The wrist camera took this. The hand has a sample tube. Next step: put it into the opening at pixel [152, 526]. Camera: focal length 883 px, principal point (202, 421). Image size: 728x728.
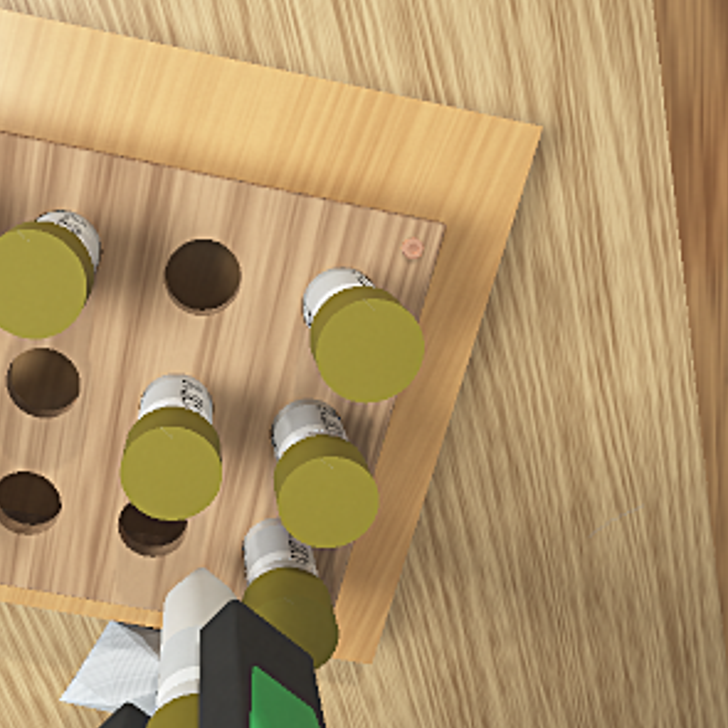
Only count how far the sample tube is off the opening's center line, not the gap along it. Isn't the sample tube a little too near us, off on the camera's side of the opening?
No
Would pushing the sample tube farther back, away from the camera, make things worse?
Yes
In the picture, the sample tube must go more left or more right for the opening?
More left
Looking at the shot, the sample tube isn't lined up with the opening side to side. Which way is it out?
Right
